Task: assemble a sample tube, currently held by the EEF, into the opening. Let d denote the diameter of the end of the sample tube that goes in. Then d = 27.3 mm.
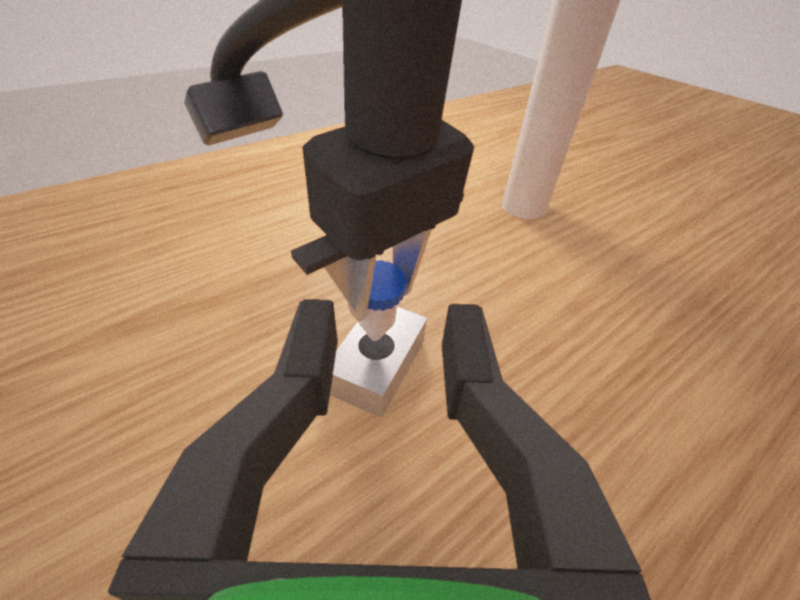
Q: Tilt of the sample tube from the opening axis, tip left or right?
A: left
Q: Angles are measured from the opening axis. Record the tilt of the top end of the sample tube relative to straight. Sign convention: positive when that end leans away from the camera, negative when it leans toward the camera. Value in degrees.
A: -7°
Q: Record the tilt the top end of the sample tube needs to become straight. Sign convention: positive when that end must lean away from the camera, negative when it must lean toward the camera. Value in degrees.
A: 7°
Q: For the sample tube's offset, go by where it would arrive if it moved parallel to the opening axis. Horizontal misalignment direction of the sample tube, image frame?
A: left
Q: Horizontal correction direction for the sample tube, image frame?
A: right
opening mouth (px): (376, 345)
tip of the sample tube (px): (374, 336)
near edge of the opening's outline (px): (376, 360)
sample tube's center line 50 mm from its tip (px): (377, 292)
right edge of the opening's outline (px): (395, 345)
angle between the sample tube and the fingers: 0°
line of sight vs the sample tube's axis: 34°
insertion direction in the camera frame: [-0.04, 0.71, 0.70]
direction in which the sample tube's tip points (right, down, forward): [-0.07, 0.62, 0.78]
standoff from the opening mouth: 8 mm
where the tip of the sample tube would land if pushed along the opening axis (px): (374, 343)
